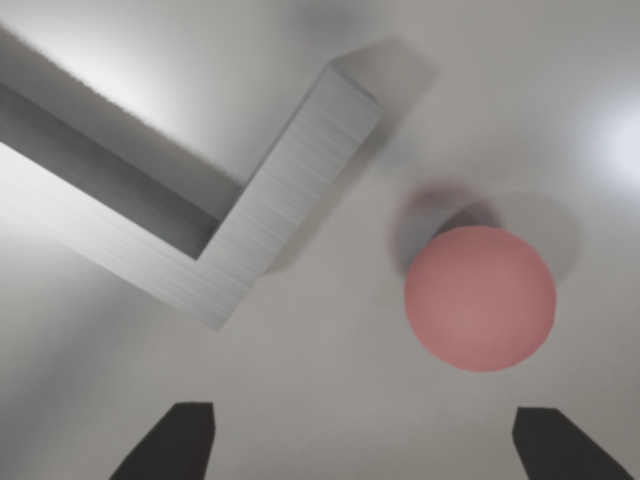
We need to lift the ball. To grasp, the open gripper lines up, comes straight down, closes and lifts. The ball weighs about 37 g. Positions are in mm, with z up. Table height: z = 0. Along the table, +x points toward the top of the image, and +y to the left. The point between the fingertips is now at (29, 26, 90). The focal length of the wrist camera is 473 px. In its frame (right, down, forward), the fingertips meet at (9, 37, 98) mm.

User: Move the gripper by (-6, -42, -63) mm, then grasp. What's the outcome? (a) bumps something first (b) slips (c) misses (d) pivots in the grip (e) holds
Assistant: e

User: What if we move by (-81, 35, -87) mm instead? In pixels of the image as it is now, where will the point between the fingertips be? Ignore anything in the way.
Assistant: (265, 409)

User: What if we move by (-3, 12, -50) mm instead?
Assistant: (314, 301)

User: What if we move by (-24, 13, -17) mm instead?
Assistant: (307, 437)

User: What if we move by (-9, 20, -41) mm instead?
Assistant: (284, 337)

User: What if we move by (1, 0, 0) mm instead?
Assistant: (364, 412)

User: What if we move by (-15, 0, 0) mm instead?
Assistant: (361, 468)
